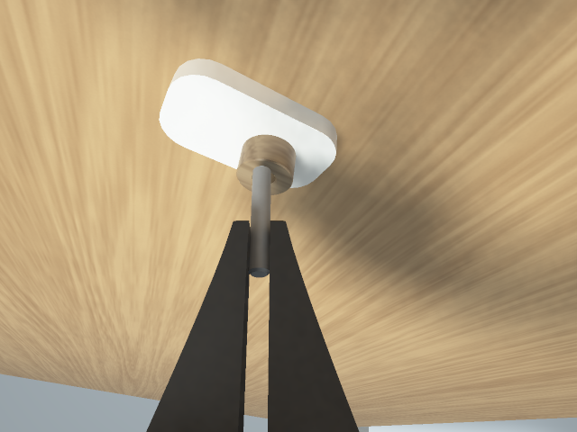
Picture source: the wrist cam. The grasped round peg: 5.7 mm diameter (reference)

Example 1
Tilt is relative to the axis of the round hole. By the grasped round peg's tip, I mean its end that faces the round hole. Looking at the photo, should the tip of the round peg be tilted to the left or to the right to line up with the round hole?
To the right.
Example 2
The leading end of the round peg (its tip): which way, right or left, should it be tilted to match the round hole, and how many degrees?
Right, 7°
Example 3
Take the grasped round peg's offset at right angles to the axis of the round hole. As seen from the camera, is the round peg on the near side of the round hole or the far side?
near
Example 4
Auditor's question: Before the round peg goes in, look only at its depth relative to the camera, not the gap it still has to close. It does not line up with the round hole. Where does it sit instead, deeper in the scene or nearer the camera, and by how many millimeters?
Nearer the camera, 9.5 mm
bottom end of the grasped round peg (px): (261, 170)
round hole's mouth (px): (264, 179)
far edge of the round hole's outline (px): (263, 185)
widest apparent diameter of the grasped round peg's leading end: 14 px
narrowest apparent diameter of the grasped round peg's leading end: 9 px
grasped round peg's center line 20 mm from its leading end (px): (260, 224)
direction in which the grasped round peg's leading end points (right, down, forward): [0.00, -0.84, 0.54]
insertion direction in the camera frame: [0.12, -0.83, 0.55]
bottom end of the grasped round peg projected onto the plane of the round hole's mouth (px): (263, 160)
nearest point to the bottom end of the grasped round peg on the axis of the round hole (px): (262, 188)
